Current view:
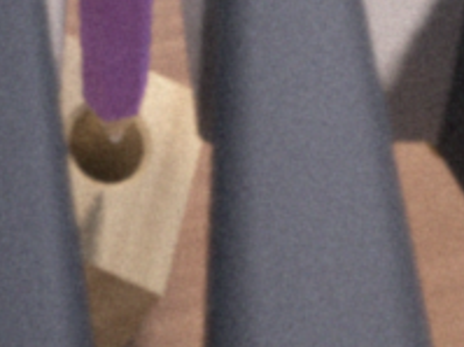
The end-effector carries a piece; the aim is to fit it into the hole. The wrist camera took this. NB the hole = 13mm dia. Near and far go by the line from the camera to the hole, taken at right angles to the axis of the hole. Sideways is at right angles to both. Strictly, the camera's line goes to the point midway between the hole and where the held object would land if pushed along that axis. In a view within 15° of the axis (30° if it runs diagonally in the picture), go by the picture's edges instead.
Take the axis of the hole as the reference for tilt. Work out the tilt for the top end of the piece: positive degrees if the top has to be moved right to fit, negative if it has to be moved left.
+11.5°
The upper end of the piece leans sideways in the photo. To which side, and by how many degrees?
Left, 11.5°
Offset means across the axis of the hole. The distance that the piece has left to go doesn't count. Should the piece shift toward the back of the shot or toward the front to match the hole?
Toward the back
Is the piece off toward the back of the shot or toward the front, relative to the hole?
Toward the front
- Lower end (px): [114, 138]
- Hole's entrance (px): [107, 141]
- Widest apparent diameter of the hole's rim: 82 px
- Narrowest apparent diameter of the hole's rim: 74 px
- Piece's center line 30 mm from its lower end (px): [115, 39]
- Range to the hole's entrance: 16.5 cm
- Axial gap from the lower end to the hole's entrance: 5.6 mm
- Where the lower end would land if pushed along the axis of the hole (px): [106, 154]
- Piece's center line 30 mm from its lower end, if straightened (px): [164, 42]
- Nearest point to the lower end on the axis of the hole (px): [115, 126]
